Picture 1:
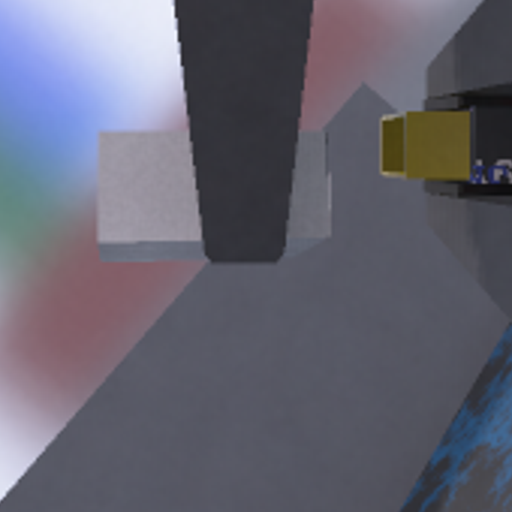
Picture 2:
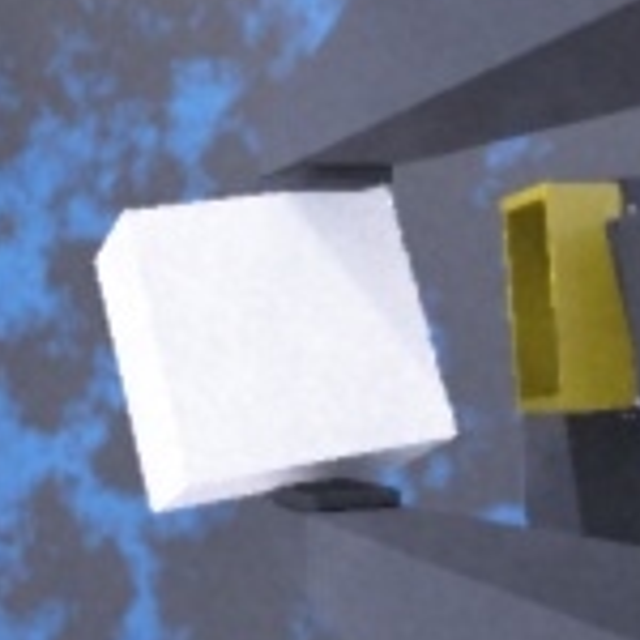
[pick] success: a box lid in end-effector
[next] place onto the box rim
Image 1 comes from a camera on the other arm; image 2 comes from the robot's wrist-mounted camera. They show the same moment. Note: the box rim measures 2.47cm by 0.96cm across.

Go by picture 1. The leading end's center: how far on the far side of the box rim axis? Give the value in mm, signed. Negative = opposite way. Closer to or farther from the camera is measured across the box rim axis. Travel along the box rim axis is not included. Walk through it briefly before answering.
Picture 1: leading end at (309, 199), box rim at (392, 145)
Picture 2: leading end at (395, 325), box rim at (532, 300)
Let g be the gap along the axis, d the offset away from picture 1's camera, and s the offset downward in picture 1
s ≈ 8.2 mm
In picture 1 it looks 12.5 mm out along the axis: 0.99 g + 0.15 d = 12.5
In picture 2 it looks 2.6 mm across the axis (down is positive): -0.99 d + 0.15 s = 2.6
Solving: g = 12.8 mm, d = -1.4 mm
So: -1.4
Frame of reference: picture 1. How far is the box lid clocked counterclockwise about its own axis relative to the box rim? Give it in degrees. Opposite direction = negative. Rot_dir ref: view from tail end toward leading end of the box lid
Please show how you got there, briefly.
Across its leading end, its midline runs from (307, 152) to (311, 248)
Matched to the box rim, that would run from (309, 151) to (309, 248)
So it's rolled about 11° counterclockwise
So: 11
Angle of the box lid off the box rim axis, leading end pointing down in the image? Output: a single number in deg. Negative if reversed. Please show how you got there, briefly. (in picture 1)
Leading end at (309, 199)
30 mm back along its center line: (105, 202)
If it were straight, that would be at (107, 200)
The difference has a component of 1.5 px down in the image
At about 6.86 px/mm, that's 1.5 / 6.86 = 0.2 mm
Its tail end leans asin(0.2 / 30) = 0° that way
So: 0
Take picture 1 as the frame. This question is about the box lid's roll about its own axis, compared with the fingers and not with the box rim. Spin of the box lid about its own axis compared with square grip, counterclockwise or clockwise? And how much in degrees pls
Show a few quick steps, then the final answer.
Across its leading end, its midline runs from (307, 152) to (311, 248)
Square in the fingers, that would run from (310, 151) to (308, 247)
So it's rolled about 17° counterclockwise
So: 17° counterclockwise
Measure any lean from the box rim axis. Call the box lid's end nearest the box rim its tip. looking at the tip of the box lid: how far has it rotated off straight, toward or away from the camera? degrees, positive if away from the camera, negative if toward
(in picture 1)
+7°
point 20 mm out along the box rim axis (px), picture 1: (262, 145)
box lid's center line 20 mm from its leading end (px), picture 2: (232, 350)
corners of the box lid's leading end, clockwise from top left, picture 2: (386, 180), (458, 434), (404, 464), (340, 228)
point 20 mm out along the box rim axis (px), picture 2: (368, 303)
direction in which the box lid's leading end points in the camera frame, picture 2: [0.94, -0.14, 0.30]
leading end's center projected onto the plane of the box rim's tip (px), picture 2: (495, 323)
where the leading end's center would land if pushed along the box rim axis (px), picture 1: (394, 199)
